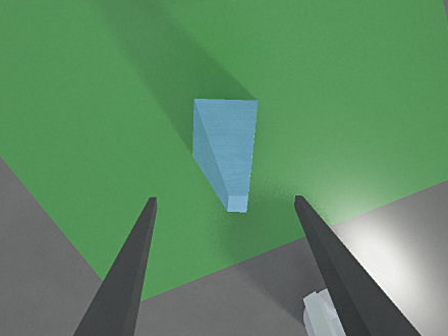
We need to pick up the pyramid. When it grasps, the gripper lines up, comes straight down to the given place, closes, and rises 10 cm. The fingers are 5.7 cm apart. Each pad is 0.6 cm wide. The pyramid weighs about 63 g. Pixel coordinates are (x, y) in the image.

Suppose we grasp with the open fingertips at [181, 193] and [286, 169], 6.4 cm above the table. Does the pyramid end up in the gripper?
Yes.
